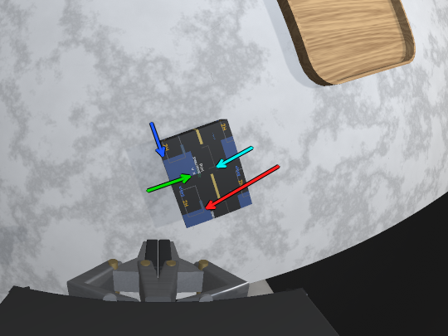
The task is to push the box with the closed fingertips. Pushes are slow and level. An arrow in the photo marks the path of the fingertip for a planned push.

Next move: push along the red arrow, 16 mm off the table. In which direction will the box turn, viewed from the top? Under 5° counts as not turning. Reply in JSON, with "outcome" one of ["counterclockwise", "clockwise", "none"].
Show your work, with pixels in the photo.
The push goes from (278, 166) to (207, 207).
In the photo, it goes mostly left.
The center of mass is at (204, 172).
The push's line passes below the center of mass.
Pushing left, below the center of mass, turns it clockwise.
Answer: {"outcome": "clockwise"}
